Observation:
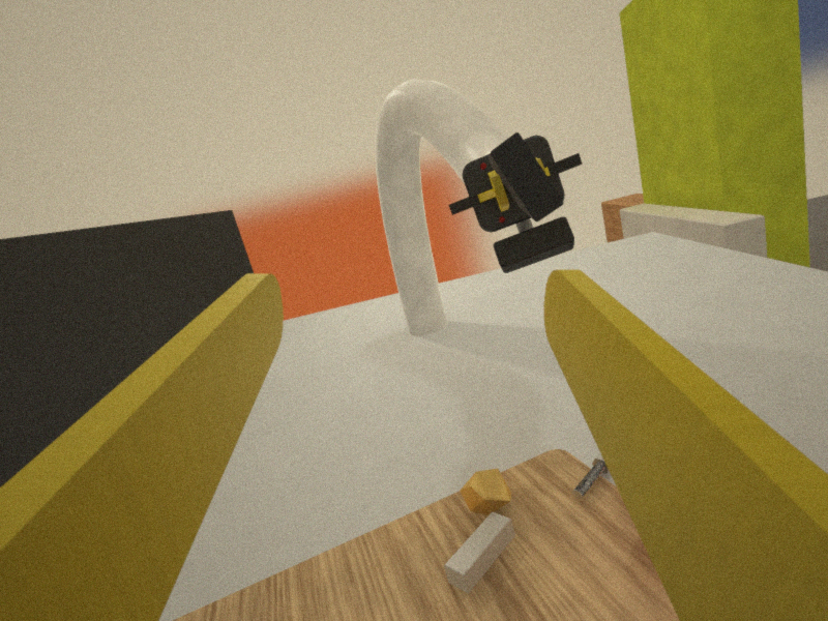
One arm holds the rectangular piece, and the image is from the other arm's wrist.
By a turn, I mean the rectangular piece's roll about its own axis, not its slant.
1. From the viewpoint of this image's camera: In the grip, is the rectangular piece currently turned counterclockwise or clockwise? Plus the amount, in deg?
counterclockwise, 14°
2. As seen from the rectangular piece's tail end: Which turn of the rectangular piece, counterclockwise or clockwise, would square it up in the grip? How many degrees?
counterclockwise, 14°
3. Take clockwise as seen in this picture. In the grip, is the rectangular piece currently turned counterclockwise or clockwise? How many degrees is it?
counterclockwise, 14°
